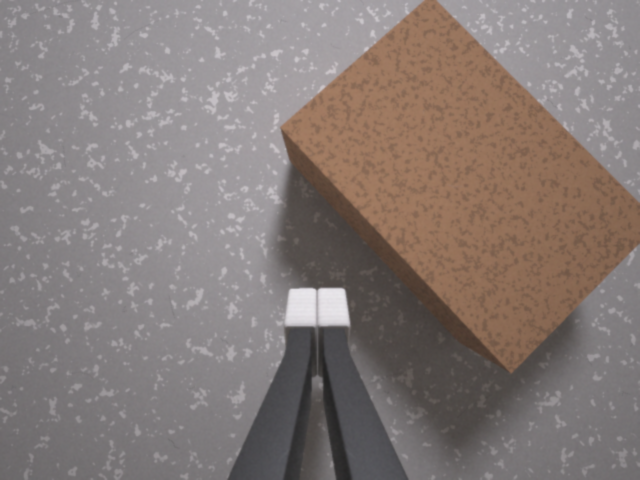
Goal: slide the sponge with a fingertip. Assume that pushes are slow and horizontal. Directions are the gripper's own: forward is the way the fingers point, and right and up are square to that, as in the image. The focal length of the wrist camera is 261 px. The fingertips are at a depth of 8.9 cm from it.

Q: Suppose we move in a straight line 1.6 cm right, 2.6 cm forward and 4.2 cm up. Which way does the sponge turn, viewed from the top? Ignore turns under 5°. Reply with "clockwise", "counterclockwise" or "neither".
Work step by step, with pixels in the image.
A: The push goes from (317, 314) to (361, 172).
In the image, it goes mostly up.
The center of mass is at (446, 187). Projected to the push's height, it's at (453, 183).
The push's line passes left of the center of mass.
Pushing up, left of the center of mass, turns it clockwise.
Answer: clockwise
